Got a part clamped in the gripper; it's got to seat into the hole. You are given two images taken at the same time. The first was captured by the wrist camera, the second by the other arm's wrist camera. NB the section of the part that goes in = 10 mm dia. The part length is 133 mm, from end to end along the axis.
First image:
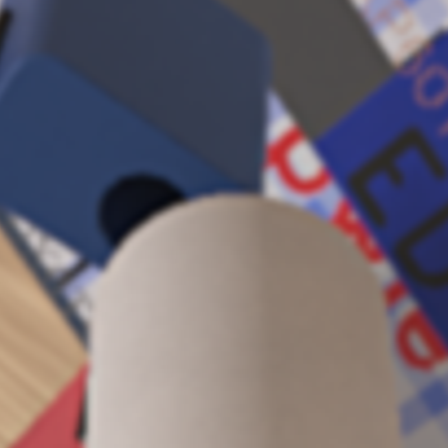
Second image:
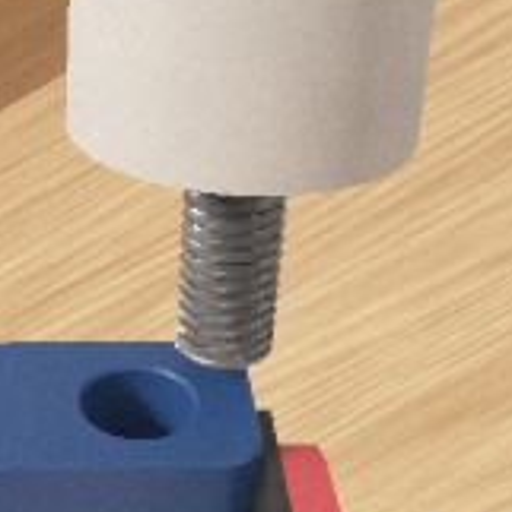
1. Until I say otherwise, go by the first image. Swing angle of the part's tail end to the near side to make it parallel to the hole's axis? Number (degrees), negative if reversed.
-5.2

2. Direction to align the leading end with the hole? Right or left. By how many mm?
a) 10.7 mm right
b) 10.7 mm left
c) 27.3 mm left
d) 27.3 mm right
b

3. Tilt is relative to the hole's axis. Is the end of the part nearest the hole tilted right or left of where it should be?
left
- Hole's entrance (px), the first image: (146, 218)
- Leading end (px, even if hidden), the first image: (236, 235)
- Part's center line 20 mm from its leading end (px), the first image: (239, 319)
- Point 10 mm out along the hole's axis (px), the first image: (140, 265)
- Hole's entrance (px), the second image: (138, 400)
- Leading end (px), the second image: (224, 346)
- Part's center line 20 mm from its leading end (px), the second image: (238, 161)
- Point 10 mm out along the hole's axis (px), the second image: (143, 317)
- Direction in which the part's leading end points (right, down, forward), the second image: [-0.02, 0.85, 0.52]
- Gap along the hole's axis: 2.2 mm
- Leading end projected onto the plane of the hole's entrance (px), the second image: (222, 364)
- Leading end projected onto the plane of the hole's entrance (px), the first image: (237, 225)

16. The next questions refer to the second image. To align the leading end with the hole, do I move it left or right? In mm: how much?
8.0 mm left

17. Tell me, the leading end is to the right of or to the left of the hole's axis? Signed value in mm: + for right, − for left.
+8.0
